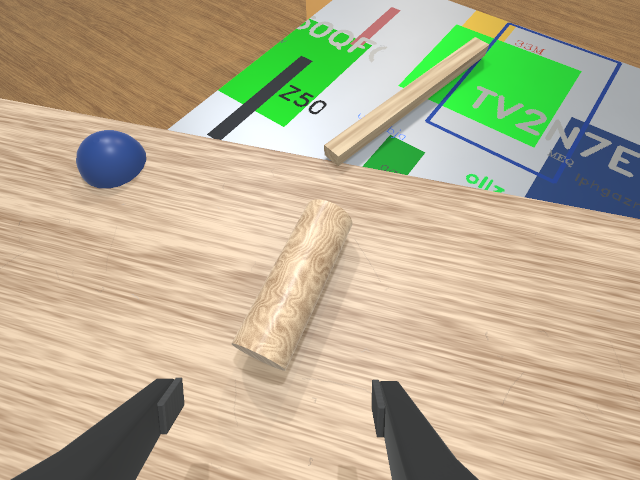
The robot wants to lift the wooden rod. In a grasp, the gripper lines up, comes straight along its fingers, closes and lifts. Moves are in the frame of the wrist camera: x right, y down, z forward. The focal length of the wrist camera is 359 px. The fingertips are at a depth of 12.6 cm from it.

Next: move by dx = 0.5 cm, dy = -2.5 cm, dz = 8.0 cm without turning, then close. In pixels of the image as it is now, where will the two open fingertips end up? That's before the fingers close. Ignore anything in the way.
[245, 288] and [359, 289]

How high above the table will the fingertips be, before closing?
4.1 cm

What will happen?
The fingers miss it, and close on air.
